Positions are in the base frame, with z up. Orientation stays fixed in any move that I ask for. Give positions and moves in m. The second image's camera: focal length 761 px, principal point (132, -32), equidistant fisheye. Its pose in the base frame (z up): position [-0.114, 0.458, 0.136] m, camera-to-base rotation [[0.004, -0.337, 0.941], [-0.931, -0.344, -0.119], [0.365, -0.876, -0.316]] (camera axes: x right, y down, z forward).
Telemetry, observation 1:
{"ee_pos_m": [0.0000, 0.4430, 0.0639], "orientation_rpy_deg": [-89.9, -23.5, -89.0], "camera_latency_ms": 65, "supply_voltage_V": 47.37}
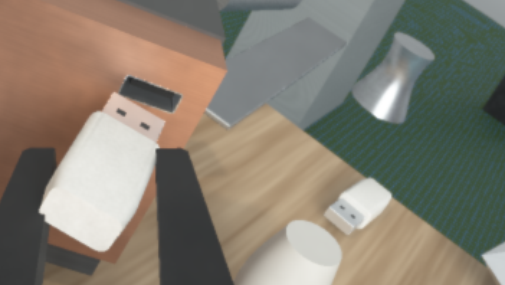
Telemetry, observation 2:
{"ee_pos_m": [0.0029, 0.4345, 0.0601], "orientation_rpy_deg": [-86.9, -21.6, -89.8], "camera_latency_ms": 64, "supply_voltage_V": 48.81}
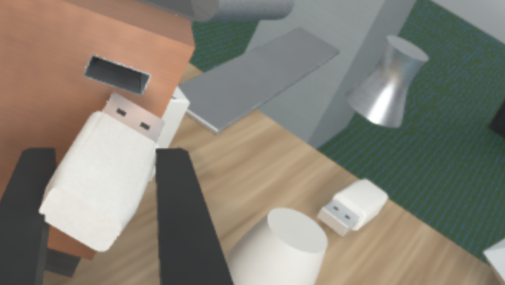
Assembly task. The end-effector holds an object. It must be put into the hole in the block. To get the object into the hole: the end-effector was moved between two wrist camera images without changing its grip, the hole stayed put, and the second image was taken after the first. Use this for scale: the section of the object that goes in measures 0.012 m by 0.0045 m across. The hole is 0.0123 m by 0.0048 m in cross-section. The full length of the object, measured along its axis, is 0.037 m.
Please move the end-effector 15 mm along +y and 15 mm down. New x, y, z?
[0.0029, 0.4495, 0.0451]
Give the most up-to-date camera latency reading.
64 ms
